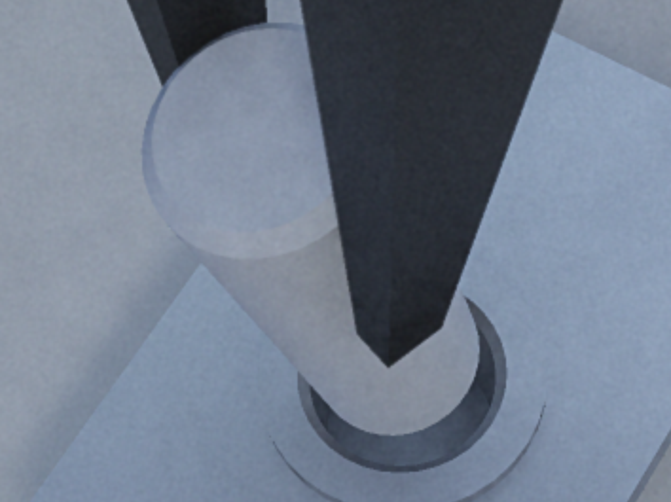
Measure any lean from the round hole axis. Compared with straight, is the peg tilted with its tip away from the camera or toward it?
It's tilted with its tip away from the camera.
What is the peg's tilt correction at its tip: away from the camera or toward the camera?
The tip needs 4° toward the camera.
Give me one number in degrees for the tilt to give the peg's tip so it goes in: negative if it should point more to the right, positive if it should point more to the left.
+9°
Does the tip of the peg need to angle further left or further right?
Further left
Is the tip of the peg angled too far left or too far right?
Too far right
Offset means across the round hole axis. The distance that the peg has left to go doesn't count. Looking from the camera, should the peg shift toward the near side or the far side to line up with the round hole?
Near side
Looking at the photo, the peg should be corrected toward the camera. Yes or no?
Yes
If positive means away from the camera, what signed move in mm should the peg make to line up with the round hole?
-1.2 mm
